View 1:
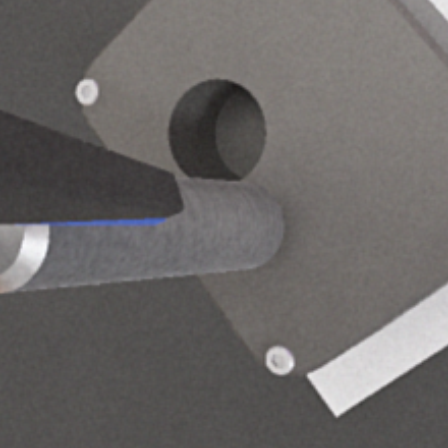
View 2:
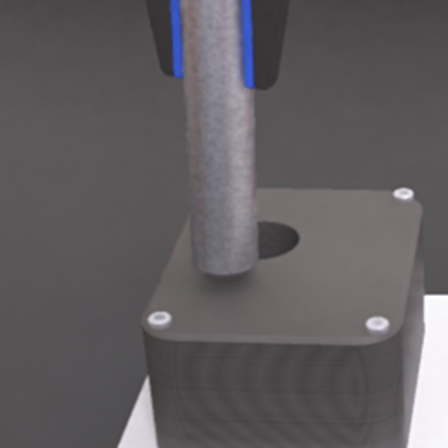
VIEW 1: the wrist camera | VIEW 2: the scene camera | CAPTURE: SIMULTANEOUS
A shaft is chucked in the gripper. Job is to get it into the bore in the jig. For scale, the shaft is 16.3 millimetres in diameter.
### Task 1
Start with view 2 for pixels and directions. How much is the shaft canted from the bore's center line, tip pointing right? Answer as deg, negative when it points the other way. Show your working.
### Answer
Tip at [225, 267]
50 mm back along its center line: [218, 73]
If it were straight, that would be at [208, 79]
The difference has a component of 10.5 px right
At about 4.32 px/mm, that's 10.5 / 4.32 = 2.4 mm
Its tail end leans asin(2.4 / 50) = 3° that way, so its tip points left
So: -3
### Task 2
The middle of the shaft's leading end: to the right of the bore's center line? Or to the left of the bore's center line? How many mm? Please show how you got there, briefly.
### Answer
Tip at [225, 267], bore at [259, 240]
Gap along the axis ≈ 2.1 mm
Pushed straight in, it lands at [226, 275]
Its miss has a component of 35.9 px left
Scale that way ≈ 3.98 px/mm
Offset = 35.9 / 3.98 = 9.0 mm
So: left, 9.0 mm
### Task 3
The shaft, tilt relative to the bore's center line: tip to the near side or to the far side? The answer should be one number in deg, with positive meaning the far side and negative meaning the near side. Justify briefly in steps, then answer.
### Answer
If it were straight, the shaft would be seen about 61° from end-on
It's seen about 65° from end-on
Its tail end leans 65 - 61 = 4° to the far side, so its tip points to the near side
So: -4
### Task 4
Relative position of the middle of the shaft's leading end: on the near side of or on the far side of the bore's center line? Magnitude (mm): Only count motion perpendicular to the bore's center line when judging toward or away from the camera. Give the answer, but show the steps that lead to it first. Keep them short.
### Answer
View 2: tip at [225, 267], bore at [259, 240]
View 1: tip at [247, 225], bore at [215, 133]
Let g be the gap along the axis, d the offset away from view 2's camera, and s the offset to the right in view 2
s ≈ -9.0 mm
In view 2 it looks -6.1 mm out along the axis: 0.88 g + 0.47 d + 0.01 s = -6.1
In view 1 it looks 17.5 mm across the axis (down is positive): -0.61 d - 0.79 s = 17.5
Solving: g = 2.3 mm, d = -17.0 mm
So: near side, 17.0 mm
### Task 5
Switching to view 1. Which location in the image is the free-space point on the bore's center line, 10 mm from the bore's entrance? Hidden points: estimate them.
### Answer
[191, 133]
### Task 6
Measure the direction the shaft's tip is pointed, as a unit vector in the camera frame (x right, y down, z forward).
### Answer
[0.58, 0.00, 0.82]
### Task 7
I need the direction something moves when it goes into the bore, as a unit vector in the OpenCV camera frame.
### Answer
[0.56, -0.09, 0.83]
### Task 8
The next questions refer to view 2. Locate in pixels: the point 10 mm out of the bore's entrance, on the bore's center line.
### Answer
[256, 205]
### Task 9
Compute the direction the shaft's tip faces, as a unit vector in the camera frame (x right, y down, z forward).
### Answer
[-0.03, 0.90, 0.43]
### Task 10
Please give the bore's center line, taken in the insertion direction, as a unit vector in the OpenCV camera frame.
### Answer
[0.01, 0.86, 0.50]
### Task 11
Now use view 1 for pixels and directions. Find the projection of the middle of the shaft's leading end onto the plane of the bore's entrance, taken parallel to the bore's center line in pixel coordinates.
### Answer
[252, 224]
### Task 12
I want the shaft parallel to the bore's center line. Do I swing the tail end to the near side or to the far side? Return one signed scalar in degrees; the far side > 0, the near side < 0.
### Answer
-1
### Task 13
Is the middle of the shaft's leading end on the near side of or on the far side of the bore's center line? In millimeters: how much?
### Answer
near side, 5.7 mm
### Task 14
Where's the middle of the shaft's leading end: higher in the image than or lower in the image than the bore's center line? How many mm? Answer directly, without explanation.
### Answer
lower, 18.3 mm
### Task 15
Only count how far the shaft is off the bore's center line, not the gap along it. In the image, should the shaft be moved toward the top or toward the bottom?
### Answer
Top
